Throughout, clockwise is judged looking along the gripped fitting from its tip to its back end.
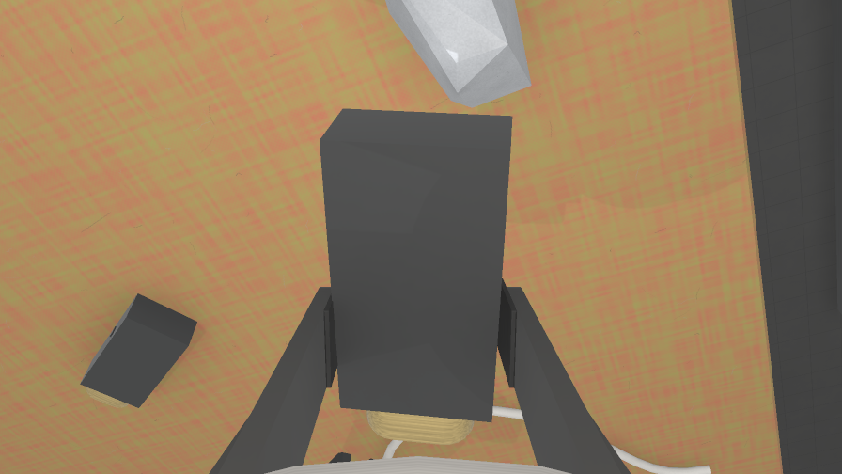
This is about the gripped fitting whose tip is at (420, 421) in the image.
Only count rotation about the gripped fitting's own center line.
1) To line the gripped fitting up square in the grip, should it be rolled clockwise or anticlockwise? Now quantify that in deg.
Clockwise, 8 degrees
